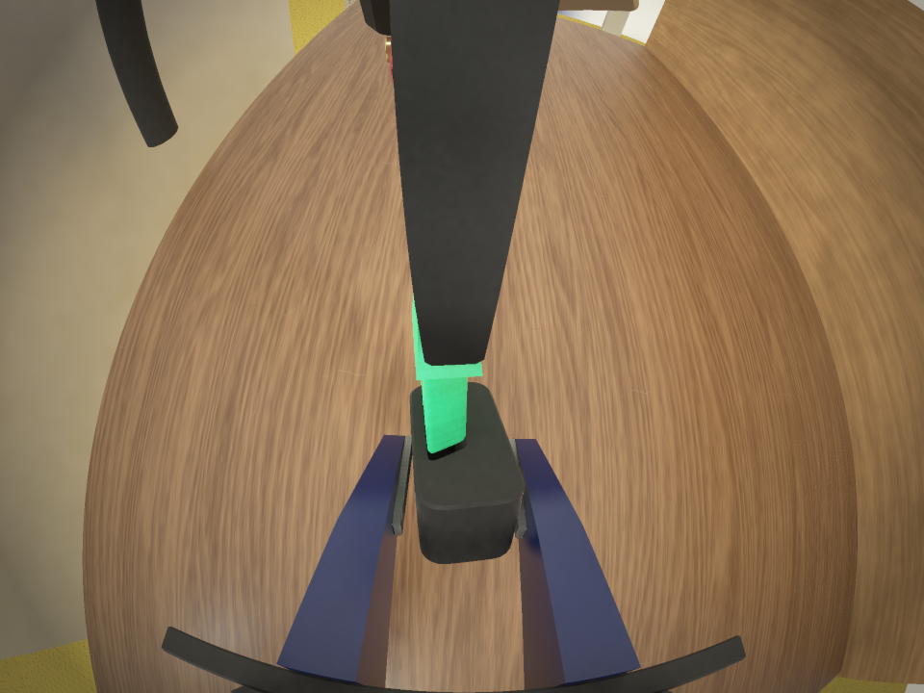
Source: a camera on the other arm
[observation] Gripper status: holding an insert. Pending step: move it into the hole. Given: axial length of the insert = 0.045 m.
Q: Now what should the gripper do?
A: It's lined up and straight, so push it straight in.
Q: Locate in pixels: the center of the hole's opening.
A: (442, 420)
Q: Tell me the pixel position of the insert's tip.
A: (442, 415)
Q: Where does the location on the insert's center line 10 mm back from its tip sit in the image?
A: (441, 383)
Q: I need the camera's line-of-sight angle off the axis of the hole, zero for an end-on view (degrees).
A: 51°
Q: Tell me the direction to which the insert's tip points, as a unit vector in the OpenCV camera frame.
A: [-0.01, 0.89, 0.46]
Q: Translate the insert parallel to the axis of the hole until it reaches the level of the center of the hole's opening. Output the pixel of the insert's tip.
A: (442, 420)
